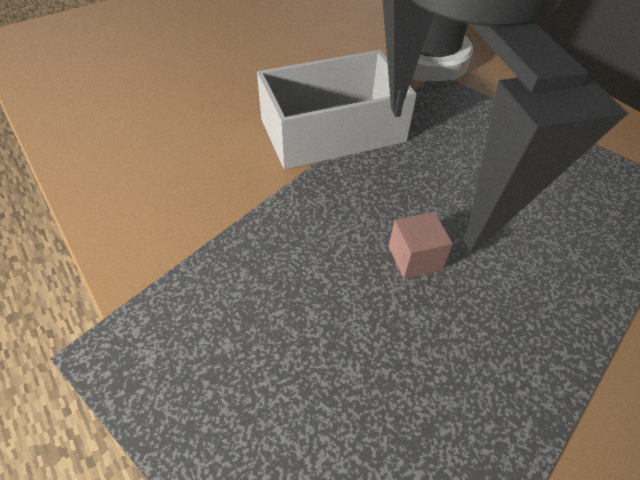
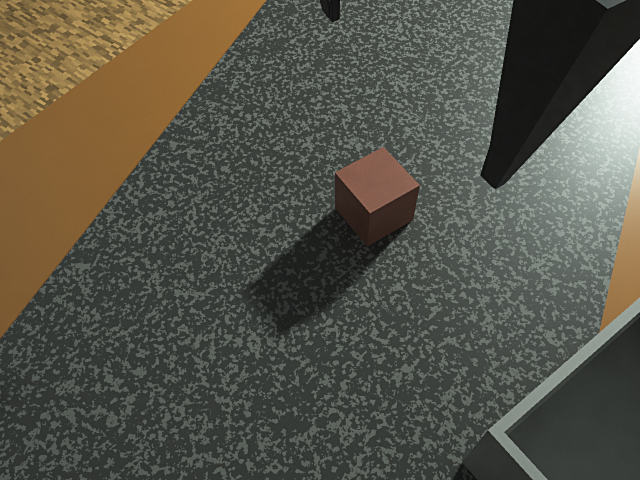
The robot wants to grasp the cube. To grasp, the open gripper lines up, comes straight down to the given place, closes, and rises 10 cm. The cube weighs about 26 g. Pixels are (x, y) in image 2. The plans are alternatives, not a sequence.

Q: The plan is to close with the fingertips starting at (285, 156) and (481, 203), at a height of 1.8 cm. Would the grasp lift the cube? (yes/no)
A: no

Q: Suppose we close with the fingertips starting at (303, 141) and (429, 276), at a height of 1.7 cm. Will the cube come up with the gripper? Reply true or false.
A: true

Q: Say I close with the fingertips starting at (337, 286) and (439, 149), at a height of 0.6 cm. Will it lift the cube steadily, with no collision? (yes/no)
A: yes

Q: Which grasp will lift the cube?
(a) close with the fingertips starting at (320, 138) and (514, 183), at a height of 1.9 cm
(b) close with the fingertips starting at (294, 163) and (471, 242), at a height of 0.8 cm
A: (b)

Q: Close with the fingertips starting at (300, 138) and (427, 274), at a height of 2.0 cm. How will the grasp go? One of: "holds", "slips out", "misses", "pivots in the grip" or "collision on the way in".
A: holds

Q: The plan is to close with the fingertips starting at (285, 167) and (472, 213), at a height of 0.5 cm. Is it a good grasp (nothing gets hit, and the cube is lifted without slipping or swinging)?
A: No.

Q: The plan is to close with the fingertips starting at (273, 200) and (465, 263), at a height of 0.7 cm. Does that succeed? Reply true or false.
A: false

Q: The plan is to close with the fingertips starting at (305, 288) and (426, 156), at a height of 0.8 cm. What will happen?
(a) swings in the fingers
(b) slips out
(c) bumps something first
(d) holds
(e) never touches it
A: d

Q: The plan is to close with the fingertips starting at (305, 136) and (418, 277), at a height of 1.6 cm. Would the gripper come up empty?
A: No.
